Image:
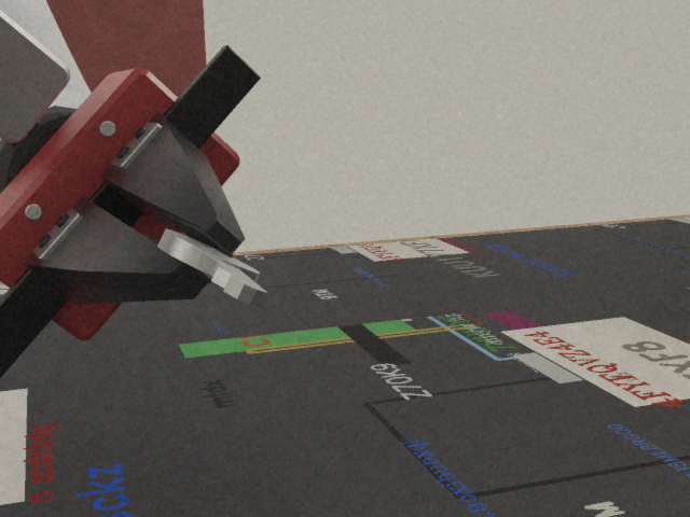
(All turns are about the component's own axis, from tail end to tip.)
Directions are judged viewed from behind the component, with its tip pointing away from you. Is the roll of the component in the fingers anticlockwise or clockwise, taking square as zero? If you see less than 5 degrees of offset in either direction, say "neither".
Clockwise
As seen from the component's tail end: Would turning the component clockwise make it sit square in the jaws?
No
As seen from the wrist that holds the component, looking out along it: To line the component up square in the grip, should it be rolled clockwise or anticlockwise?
Anticlockwise
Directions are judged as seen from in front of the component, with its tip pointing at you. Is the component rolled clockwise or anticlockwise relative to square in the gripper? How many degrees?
Anticlockwise, 15.8 degrees
